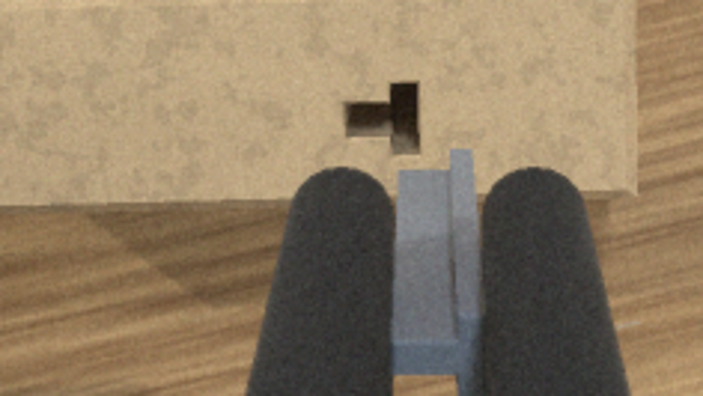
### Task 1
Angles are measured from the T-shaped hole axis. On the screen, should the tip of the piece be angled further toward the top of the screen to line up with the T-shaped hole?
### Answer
No

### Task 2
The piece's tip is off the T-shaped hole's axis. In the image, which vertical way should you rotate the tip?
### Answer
Down

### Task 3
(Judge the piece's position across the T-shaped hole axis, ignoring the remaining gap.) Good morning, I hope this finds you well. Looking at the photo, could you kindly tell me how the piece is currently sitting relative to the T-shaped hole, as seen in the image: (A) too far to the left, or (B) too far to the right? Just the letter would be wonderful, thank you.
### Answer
B
